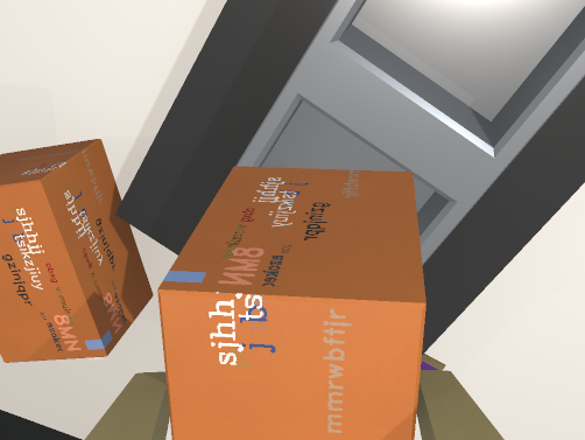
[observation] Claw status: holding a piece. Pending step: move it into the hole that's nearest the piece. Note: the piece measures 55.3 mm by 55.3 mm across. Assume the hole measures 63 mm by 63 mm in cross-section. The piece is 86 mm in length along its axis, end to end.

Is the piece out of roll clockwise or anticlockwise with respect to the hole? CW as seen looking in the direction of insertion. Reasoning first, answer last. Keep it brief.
Across its tip, its midline runs from [240, 246] to [404, 253]
Matched to the hole, that would run from [251, 205] to [389, 292]
So it's rolled about 32° anticlockwise
Final answer: Anticlockwise
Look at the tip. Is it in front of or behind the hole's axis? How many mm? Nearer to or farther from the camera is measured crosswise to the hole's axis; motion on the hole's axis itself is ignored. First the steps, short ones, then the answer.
Tip at [321, 249], hole at [326, 219]
Gap along the axis ≈ 32.5 mm
Pushed straight in, it lands at [337, 210]
Its miss has a component of 12.1 px toward the viewer
Scale that way ≈ 2.47 px/mm
Offset = 12.1 / 2.47 = 4.9 mm
Final answer: 4.9 mm in front
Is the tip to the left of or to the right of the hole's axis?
Right
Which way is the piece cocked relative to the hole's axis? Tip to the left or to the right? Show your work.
Tip at [321, 249]
50 mm back along its center line: [305, 327]
If it were straight, that would be at [288, 332]
The difference has a component of 14.3 px to the right
At about 3.77 px/mm, that's 14.3 / 3.77 = 3.8 mm
Its rear end leans asin(3.8 / 50) = 4° that way, so its tip points to the left
Final answer: Left
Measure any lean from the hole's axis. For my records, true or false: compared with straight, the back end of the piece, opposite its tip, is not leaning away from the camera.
True
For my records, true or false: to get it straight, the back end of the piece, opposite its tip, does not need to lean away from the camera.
False
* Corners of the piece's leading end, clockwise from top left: [237, 167], [410, 173], [399, 325], [243, 317]
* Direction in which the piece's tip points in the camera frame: [0.11, -0.44, 0.89]
